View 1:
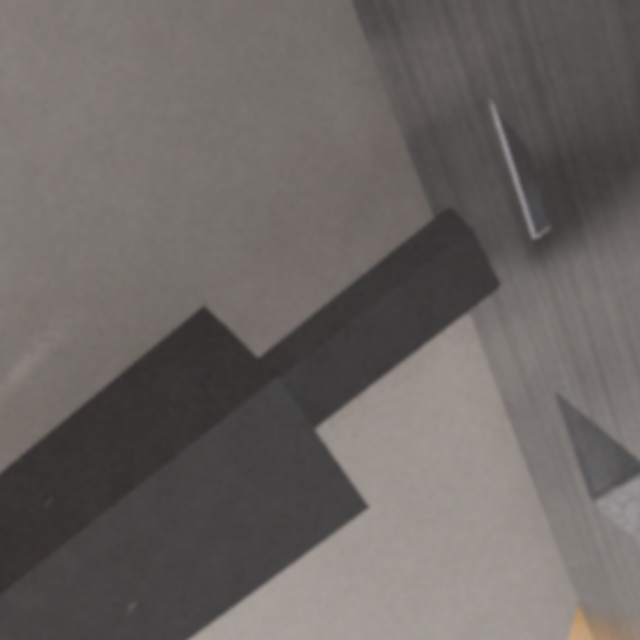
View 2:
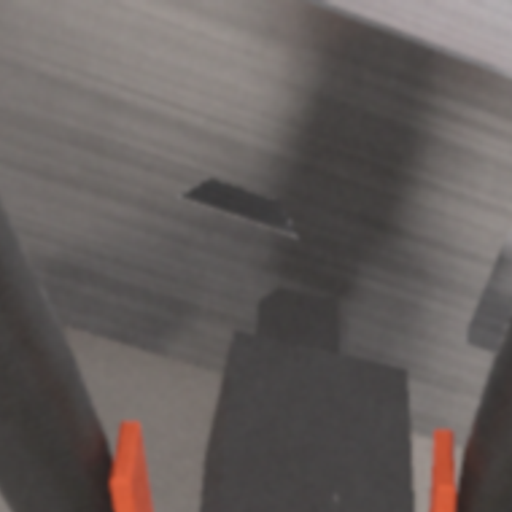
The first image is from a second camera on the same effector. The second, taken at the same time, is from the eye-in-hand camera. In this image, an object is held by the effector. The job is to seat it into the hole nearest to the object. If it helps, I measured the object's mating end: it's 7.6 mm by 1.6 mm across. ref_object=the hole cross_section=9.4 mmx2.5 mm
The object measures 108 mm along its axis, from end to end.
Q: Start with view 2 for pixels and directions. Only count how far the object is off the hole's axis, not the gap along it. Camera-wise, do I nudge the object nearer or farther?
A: nearer

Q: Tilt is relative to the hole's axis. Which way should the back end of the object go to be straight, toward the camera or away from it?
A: Away from the camera, by 2.5°.

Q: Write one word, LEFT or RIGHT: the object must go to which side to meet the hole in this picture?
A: LEFT

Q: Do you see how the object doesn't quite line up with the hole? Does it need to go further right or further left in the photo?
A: It needs to go further left.

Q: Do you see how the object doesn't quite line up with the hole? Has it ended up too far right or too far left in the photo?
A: It's ended up too far right.

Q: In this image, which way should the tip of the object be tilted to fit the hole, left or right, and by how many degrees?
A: Right, 5.6 degrees
